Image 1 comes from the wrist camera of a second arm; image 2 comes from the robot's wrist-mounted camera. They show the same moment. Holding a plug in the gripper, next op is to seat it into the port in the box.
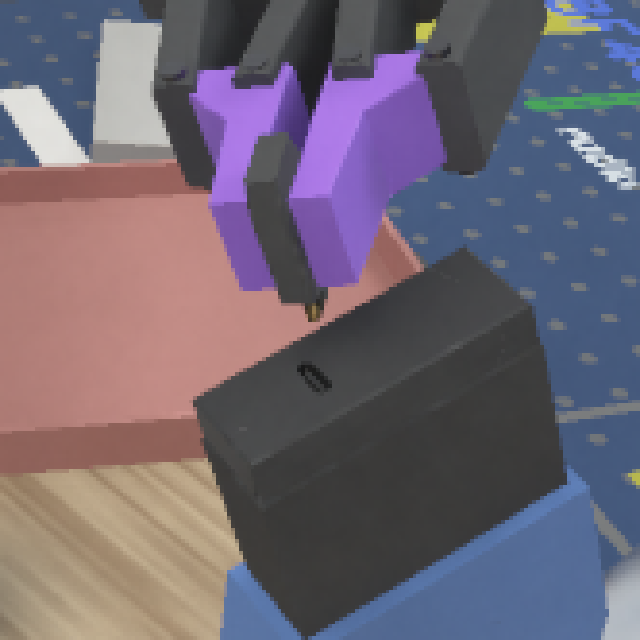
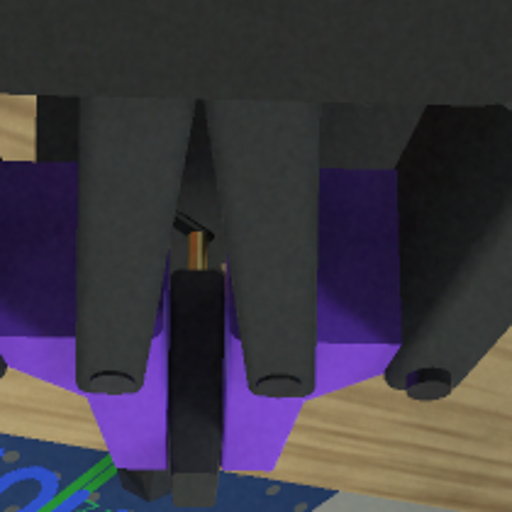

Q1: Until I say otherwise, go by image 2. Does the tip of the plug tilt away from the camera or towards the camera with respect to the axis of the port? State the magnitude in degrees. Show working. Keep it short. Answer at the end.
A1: If it were straight, the plug would be seen about 57° from end-on
It's seen about 59° from end-on
Its tail end leans 59 - 57 = 2° away from the camera, so its tip points towards the camera
Answer: Towards, 2°
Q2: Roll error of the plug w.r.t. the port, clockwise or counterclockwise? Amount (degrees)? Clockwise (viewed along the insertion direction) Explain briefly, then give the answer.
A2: Across its tip, its midline runs from [187, 247] to [207, 248]
Matched to the port, that would run from [190, 251] to [205, 244]
So it's rolled about 42° clockwise
Answer: Clockwise, 42°
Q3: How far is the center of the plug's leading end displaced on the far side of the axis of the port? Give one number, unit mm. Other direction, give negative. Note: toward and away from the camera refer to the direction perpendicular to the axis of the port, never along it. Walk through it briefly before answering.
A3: Image 2: tip at [197, 247], port at [189, 227]
Image 1: tip at [318, 305], port at [314, 377]
Let g be the gap along the axis, d the offset away from image 2's camera, and s the offset to the right in image 2
s ≈ 1.0 mm
In image 2 it looks 2.5 mm out along the axis: 0.83 g + 0.56 d = 2.5
In image 1 it looks 11.3 mm out along the axis: 0.74 g - 0.62 d - 0.25 s = 11.3
Solving: g = 8.6 mm, d = -8.3 mm
Answer: -8.3
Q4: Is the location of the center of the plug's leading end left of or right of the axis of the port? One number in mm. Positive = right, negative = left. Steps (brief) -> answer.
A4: Tip at [197, 247], port at [189, 227]
Gap along the axis ≈ 8.6 mm
Pushed straight in, it lands at [196, 189]
Its miss has a component of 7.7 px right
Scale that way ≈ 7.55 px/mm
Offset = 7.7 / 7.55 = 1.0 mm
Answer: 1.0
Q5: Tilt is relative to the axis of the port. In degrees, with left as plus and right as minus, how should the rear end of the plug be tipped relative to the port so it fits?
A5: -2°
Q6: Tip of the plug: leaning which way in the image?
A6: Right
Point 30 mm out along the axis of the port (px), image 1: [274, 241]
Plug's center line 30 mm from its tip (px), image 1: [270, 170]
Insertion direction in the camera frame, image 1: [0.25, 0.71, 0.66]
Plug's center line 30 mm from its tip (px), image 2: [194, 469]
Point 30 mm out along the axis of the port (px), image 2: [194, 430]
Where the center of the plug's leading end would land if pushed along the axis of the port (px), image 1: [328, 342]
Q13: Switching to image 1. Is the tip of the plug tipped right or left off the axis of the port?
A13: Right
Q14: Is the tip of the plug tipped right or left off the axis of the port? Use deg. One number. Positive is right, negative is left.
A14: 3
